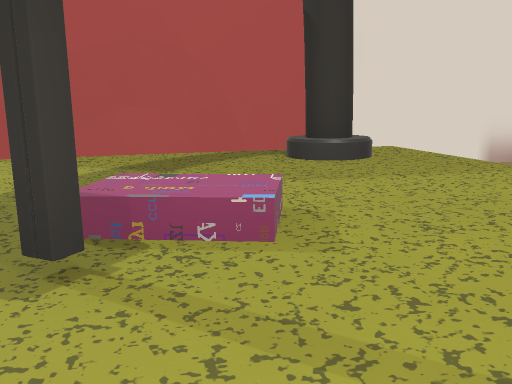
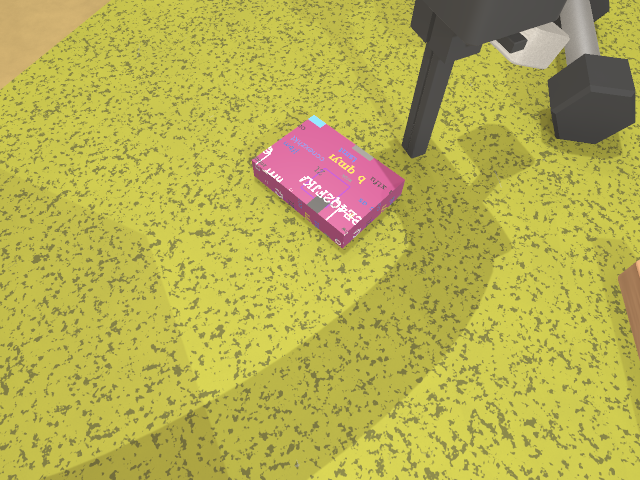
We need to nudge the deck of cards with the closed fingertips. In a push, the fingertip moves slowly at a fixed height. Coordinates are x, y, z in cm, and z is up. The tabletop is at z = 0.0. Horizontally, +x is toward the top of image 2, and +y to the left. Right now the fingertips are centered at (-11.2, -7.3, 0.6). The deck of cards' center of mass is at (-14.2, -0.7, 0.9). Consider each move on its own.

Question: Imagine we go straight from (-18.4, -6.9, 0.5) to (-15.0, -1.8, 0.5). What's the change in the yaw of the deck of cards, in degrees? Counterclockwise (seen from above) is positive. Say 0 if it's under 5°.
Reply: 0

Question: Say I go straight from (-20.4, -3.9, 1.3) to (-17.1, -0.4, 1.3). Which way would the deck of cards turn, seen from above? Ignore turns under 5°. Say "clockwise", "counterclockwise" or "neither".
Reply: clockwise

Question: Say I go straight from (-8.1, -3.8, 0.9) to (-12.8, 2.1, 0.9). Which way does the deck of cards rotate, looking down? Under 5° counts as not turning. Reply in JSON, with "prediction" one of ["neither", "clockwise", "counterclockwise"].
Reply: {"prediction": "counterclockwise"}

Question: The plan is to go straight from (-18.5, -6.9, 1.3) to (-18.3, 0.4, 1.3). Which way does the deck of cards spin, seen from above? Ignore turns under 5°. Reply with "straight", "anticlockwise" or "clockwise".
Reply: clockwise

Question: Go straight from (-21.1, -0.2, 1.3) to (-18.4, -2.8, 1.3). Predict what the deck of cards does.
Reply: It slides, and turns counterclockwise by about 20° (seen from above).

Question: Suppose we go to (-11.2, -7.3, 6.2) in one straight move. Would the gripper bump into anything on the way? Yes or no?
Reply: No

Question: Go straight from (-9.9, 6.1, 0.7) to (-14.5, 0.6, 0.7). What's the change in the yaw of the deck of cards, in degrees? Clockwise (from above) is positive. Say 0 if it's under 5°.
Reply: -11

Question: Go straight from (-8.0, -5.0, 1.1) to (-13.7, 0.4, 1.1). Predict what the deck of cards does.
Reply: It slides, and turns counterclockwise by about 25° (seen from above).

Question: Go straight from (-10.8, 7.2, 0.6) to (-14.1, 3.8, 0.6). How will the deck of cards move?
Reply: It slides, and turns counterclockwise by about 10° (seen from above).

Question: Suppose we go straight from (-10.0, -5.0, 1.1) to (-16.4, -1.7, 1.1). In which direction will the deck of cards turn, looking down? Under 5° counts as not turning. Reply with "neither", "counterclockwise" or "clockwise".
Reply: clockwise

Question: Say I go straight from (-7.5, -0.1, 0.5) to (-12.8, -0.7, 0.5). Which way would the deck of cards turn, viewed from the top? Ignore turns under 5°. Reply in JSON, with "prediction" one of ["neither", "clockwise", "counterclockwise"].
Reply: {"prediction": "counterclockwise"}

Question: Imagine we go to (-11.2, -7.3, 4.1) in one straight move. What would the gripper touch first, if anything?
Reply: Nothing

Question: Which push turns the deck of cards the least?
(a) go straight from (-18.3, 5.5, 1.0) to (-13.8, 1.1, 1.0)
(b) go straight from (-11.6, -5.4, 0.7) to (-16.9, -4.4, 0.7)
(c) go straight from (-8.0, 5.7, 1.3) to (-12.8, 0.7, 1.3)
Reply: (c)
